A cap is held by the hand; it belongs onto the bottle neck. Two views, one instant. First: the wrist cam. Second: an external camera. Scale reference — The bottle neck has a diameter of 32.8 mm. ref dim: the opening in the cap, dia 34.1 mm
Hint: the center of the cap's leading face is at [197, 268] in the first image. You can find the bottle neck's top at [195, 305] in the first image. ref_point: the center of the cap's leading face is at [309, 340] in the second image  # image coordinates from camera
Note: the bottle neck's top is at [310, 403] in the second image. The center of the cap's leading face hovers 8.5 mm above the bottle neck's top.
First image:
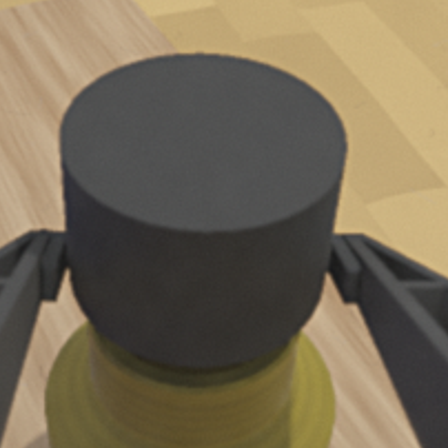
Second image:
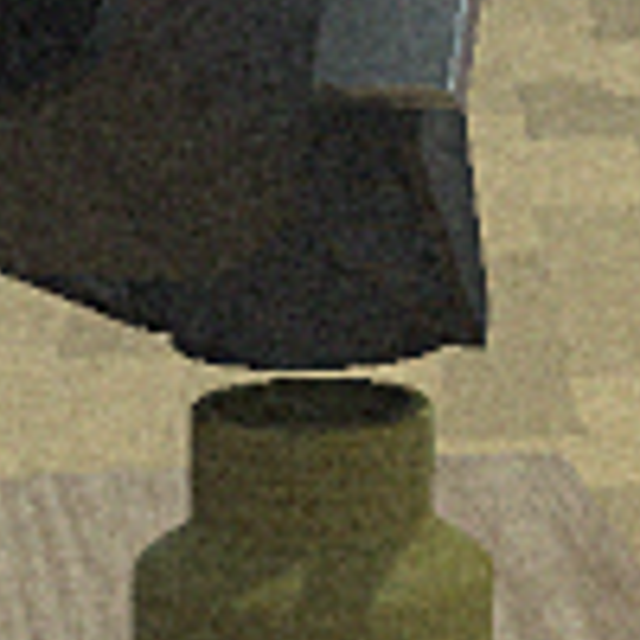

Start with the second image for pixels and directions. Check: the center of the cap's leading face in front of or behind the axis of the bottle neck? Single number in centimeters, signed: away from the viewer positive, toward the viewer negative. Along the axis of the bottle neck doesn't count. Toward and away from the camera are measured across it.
0.0
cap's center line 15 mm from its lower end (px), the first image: [200, 190]
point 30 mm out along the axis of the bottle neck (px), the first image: [202, 150]
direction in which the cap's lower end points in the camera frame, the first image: [-0.03, 0.81, 0.59]
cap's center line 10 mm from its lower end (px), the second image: [309, 265]
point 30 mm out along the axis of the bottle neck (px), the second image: [308, 177]
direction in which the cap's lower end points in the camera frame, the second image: [0.04, 0.92, 0.39]
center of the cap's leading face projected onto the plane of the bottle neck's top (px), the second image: [310, 403]
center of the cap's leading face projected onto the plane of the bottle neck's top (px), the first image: [195, 306]
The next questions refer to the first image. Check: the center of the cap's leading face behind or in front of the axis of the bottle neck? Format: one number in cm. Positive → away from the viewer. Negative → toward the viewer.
0.0
